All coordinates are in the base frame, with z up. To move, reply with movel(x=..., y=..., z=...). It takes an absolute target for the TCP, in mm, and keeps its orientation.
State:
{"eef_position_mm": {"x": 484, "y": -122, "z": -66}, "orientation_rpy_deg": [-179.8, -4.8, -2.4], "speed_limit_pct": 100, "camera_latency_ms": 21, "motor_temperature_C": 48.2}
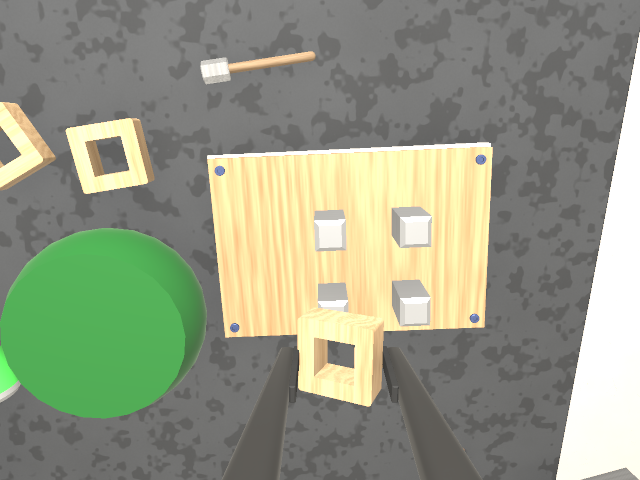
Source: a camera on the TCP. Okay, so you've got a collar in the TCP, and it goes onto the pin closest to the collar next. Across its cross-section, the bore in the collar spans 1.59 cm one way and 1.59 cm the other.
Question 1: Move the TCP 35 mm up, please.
movel(x=484, y=-122, z=-31)
